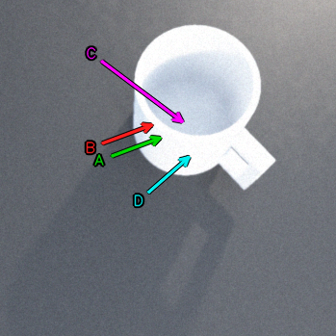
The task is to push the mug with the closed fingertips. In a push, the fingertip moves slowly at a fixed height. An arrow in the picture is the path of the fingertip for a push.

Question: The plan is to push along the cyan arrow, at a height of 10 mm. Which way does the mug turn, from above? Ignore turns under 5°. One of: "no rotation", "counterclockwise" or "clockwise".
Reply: counterclockwise
